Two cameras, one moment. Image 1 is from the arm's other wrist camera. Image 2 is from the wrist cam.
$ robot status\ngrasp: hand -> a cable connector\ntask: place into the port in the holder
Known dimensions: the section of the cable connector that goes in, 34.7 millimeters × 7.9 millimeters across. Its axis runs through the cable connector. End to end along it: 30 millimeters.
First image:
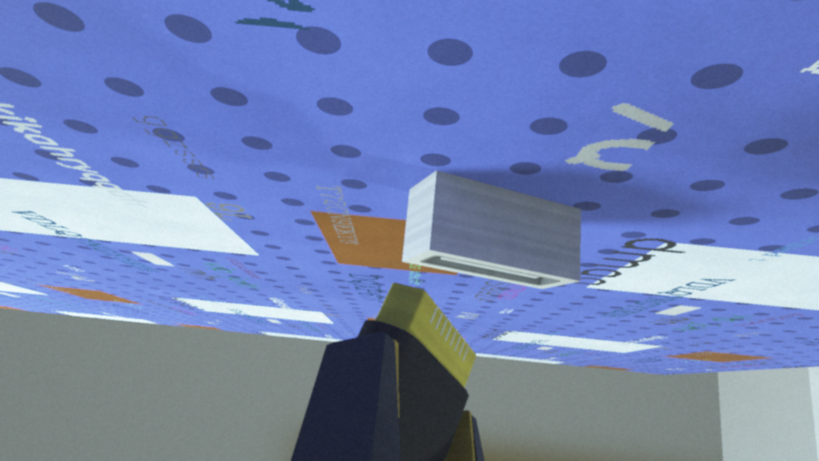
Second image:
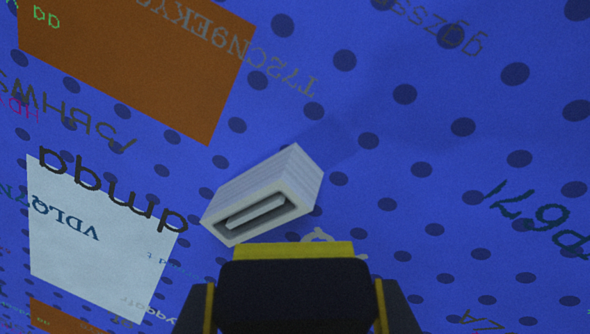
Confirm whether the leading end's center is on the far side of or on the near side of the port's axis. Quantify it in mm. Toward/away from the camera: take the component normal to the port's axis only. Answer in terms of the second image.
10.5 mm to the near side
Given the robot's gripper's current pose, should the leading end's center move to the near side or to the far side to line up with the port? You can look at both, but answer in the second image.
Far side
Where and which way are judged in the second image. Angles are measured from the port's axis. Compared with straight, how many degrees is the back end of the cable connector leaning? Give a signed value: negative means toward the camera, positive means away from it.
-17°
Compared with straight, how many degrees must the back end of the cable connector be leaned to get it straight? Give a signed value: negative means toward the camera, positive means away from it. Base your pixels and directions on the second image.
+17°
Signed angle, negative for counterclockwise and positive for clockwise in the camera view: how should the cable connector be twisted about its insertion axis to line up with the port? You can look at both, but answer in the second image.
-39°
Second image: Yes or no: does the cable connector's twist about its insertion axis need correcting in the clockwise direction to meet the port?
No
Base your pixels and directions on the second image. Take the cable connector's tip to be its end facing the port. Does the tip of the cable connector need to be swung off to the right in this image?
Yes.
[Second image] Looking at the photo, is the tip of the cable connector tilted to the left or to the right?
To the left.
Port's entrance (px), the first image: (491, 271)
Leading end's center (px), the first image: (438, 321)
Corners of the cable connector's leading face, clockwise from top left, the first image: (391, 280), (425, 289), (477, 355), (448, 346)
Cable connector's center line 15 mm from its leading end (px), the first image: (411, 386)
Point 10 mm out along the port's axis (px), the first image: (489, 311)
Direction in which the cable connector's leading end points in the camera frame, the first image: [0.40, -0.83, 0.39]
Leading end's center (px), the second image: (293, 252)
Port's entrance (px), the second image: (252, 216)
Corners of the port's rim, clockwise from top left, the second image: (211, 225), (280, 190), (297, 207), (228, 239)
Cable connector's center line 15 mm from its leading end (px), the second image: (294, 288)
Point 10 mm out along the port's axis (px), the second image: (242, 238)
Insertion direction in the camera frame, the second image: [0.25, -0.63, 0.74]
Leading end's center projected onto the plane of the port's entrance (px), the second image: (305, 215)
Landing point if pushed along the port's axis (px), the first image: (444, 252)
